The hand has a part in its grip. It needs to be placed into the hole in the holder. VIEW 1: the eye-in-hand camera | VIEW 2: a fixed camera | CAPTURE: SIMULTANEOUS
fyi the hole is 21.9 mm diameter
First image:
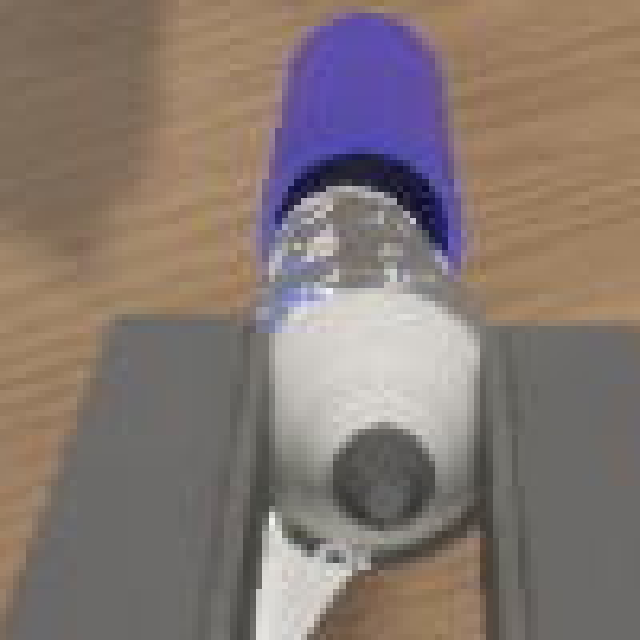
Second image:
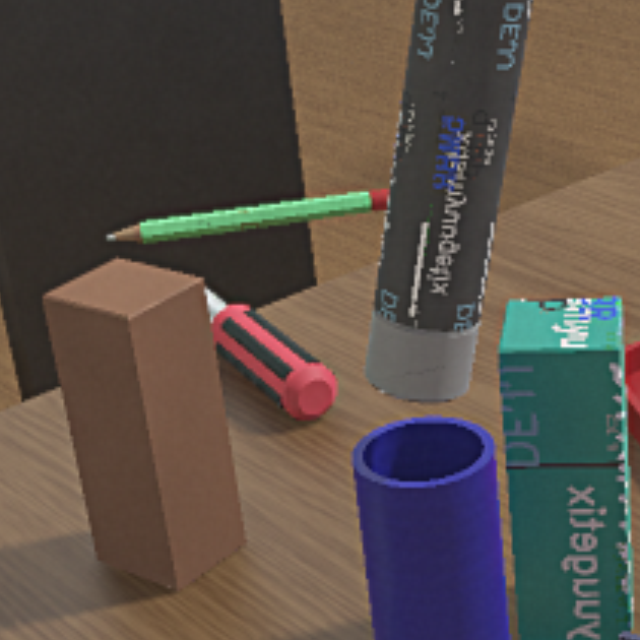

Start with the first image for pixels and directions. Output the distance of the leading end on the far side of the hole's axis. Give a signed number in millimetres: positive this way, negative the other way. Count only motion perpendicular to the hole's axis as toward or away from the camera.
-0.3
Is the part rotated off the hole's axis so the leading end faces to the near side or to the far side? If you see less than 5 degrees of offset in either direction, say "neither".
Far side
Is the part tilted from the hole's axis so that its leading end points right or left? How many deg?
1 degree left
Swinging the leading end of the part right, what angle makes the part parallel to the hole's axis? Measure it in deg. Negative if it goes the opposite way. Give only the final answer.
1
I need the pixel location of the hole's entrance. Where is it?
(361, 235)
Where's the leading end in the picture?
(348, 265)
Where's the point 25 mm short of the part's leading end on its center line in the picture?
(352, 284)
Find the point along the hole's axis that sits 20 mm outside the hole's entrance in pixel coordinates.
(360, 287)
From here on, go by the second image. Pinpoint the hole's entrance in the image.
(423, 450)
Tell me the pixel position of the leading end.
(415, 383)
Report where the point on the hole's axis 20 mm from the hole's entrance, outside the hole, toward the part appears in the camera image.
(413, 350)
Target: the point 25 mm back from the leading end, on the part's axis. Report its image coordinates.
(436, 250)
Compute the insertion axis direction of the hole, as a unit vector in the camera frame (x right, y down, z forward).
[0.08, 0.88, 0.46]
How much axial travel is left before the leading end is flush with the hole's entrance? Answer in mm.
12.9 mm
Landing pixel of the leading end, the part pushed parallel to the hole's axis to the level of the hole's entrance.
(422, 446)
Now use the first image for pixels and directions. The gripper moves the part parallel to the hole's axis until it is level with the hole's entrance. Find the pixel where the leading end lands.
(350, 232)
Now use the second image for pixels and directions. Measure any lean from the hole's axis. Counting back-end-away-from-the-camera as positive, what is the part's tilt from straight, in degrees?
3 degrees
